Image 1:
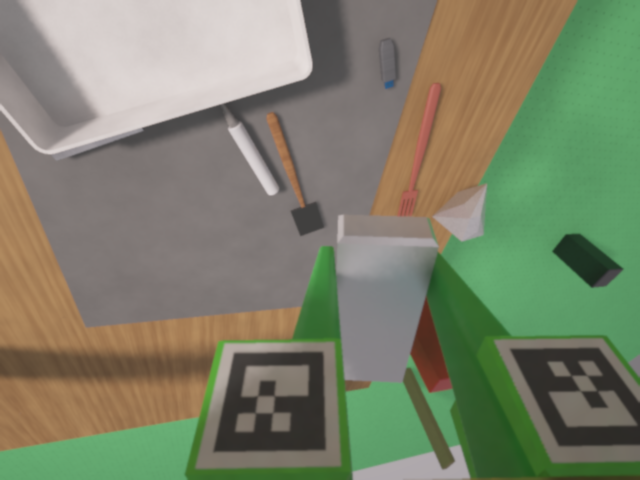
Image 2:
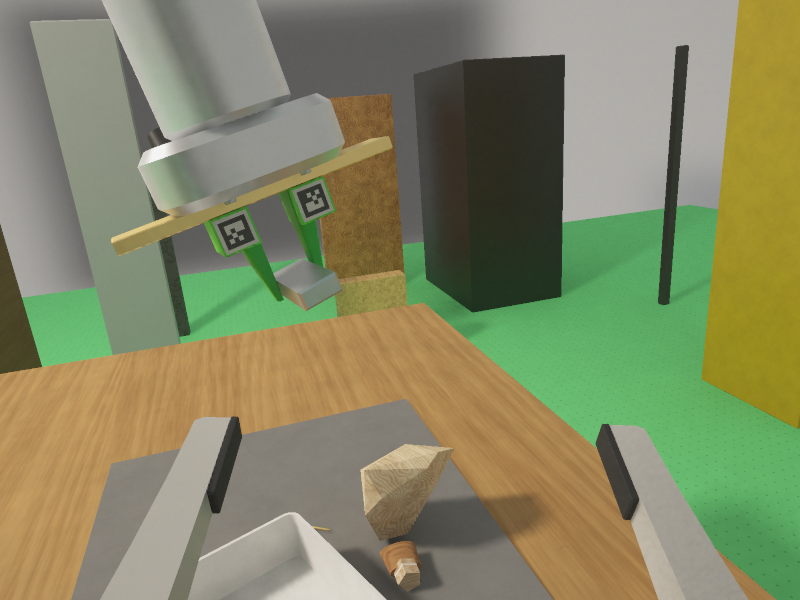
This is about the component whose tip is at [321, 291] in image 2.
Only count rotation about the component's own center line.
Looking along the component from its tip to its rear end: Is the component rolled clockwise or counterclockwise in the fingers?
Counterclockwise
